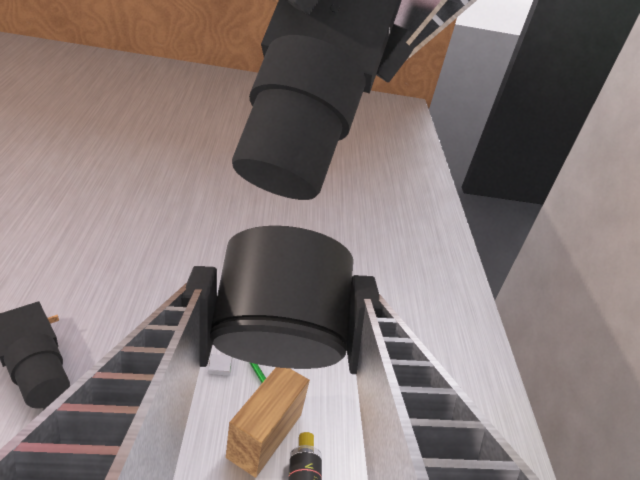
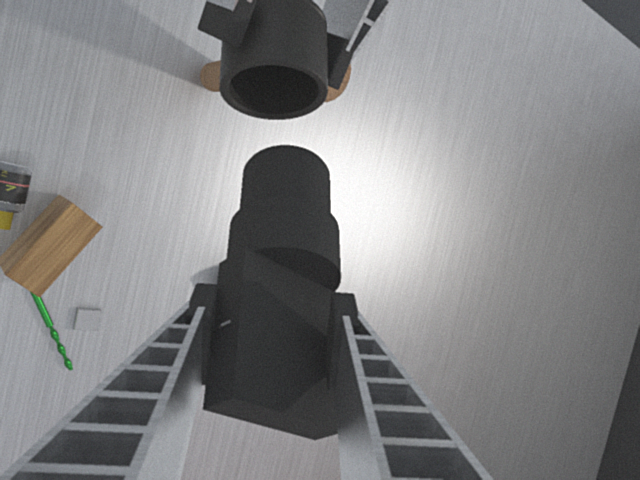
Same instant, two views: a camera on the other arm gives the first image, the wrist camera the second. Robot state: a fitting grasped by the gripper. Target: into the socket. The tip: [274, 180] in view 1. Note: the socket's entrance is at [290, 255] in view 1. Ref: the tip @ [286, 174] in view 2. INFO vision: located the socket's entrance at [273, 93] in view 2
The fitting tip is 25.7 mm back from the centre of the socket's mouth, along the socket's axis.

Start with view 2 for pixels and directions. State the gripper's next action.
Swing the fitting's back end 18° to the far side, pivoting on its tip. Shift the fitting 5 mm left and 7 mm to the near side. Then push it straight in.
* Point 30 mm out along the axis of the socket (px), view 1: [302, 167]
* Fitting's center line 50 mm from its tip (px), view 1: [325, 44]
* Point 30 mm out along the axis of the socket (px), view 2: [272, 177]
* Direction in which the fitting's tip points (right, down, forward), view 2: [-0.01, -0.82, 0.57]
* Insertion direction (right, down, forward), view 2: [-0.01, -0.95, 0.30]
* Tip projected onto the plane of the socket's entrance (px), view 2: [287, 105]
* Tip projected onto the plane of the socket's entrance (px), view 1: [262, 256]
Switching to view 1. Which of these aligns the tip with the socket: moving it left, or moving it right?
Right
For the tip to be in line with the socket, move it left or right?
Right
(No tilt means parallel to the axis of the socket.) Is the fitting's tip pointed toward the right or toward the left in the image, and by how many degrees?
Toward the left, 11°
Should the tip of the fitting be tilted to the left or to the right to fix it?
The tip should be tilted to the right.
